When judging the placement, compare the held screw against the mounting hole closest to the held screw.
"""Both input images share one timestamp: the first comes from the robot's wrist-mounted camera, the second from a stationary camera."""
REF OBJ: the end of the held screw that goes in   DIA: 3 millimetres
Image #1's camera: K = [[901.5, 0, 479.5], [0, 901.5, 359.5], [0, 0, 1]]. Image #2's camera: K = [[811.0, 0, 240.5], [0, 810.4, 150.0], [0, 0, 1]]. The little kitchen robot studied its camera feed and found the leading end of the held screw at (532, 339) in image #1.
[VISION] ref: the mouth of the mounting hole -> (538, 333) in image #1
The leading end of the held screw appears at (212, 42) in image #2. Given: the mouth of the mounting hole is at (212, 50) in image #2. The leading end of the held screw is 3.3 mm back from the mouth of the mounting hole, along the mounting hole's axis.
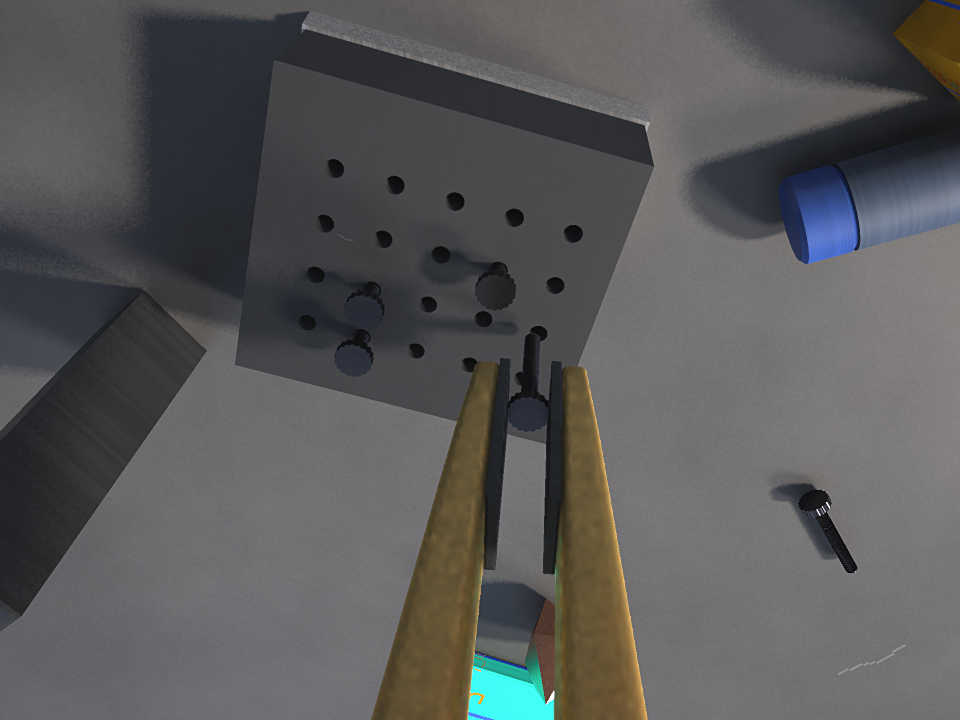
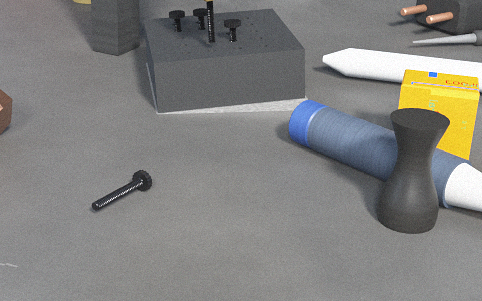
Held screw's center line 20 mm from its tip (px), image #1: (528, 400)

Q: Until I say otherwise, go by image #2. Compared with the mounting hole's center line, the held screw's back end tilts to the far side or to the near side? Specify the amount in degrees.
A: 0 deg

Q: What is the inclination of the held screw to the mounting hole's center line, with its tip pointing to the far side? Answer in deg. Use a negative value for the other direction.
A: 0
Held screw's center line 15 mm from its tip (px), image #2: (210, 6)
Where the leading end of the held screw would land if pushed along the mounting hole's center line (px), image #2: (212, 49)
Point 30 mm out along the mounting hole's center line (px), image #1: (533, 428)
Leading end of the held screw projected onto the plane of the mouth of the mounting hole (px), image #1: (532, 330)
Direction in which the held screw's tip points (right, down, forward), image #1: [0.08, -0.54, 0.84]

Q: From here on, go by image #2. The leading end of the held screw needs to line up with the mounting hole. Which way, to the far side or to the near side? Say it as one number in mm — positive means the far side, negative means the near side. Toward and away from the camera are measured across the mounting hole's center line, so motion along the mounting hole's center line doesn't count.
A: -1.2
